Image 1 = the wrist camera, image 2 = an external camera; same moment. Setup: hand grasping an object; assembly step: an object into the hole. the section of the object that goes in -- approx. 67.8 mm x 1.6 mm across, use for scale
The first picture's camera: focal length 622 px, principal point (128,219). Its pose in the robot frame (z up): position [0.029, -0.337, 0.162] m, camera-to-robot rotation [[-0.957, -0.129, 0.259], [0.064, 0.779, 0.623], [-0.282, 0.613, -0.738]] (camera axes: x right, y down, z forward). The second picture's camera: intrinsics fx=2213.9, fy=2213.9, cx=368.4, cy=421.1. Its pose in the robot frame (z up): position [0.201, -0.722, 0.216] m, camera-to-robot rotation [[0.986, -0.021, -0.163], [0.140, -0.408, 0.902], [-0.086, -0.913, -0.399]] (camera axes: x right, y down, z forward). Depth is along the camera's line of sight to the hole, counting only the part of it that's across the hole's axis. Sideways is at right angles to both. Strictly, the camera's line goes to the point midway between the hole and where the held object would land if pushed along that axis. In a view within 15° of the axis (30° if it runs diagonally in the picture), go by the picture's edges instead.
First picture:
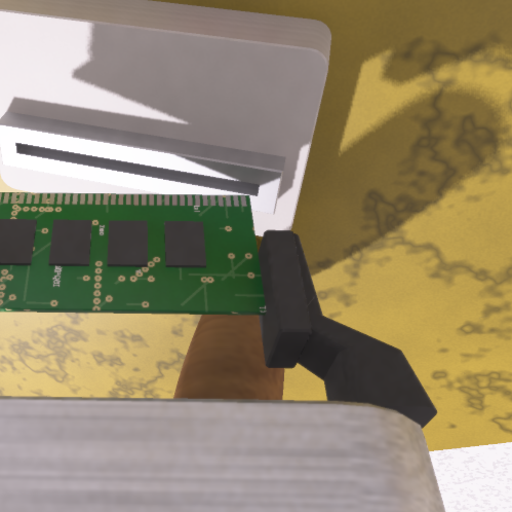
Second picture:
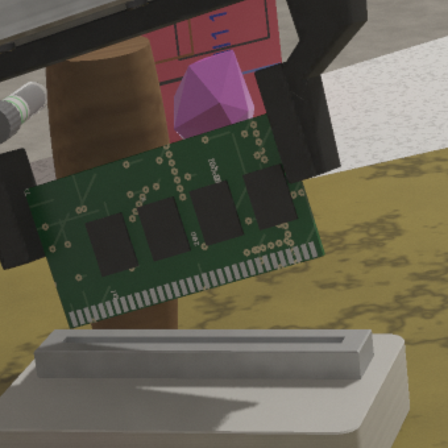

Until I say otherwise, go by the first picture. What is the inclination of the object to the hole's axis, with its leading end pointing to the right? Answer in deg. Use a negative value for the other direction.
-18.5
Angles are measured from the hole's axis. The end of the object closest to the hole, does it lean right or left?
It leans left.
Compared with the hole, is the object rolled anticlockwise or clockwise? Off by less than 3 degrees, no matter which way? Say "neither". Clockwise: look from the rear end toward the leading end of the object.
neither
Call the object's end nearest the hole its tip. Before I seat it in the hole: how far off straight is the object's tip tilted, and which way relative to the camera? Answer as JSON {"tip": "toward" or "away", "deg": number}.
{"tip": "toward", "deg": 5.5}
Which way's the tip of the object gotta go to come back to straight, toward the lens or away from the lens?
Away
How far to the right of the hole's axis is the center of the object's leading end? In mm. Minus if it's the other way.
+0.5
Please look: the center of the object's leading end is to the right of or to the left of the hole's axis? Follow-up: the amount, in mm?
Right, 0.5 mm
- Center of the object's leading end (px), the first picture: (120,195)
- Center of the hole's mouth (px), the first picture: (132,168)
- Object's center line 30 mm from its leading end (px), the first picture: (117,291)
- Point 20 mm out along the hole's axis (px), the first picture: (110,211)
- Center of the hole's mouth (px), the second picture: (201,339)
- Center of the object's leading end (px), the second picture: (195,293)
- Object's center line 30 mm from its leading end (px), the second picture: (156,172)
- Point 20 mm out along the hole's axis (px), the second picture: (191,261)
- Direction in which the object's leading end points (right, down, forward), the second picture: [0.30, 0.94, 0.14]
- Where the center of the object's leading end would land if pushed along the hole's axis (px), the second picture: (201,338)
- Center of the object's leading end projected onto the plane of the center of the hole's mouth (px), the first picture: (133,170)
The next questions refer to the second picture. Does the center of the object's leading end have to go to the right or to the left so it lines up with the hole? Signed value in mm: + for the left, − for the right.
-0.1
